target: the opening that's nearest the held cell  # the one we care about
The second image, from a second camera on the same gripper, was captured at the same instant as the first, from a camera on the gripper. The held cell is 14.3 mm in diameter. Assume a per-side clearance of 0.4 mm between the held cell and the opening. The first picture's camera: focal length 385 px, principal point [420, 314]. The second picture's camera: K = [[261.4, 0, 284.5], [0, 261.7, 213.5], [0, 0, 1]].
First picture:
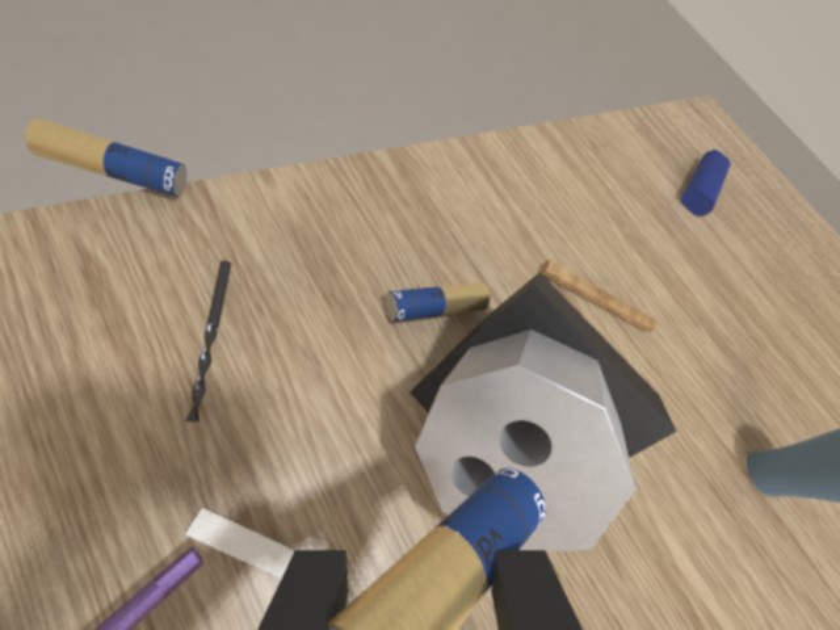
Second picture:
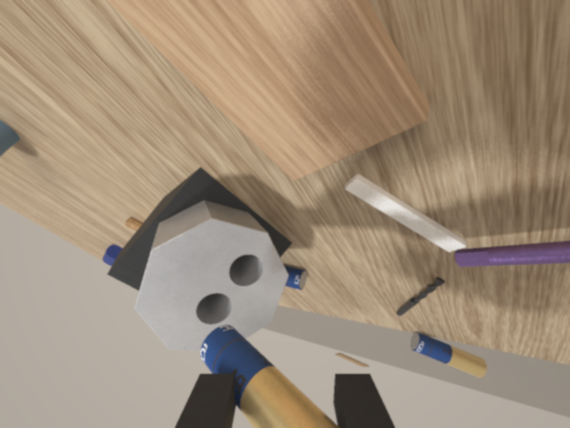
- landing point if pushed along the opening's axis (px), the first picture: [528, 445]
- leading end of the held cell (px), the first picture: [518, 495]
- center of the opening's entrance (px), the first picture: [524, 443]
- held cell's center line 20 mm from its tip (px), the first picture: [470, 547]
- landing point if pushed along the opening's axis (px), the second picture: [212, 308]
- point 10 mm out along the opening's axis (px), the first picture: [520, 463]
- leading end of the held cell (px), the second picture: [218, 343]
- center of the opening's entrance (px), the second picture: [214, 308]
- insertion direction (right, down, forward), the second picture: [-0.36, -0.24, 0.90]
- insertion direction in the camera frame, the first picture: [0.36, -0.24, 0.90]
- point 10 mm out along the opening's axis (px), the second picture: [217, 323]
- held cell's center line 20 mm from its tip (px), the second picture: [251, 379]
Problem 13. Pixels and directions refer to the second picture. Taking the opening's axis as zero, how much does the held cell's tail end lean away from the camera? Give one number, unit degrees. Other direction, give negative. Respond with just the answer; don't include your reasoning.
2
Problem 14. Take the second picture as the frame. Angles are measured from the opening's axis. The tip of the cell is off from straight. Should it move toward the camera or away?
away
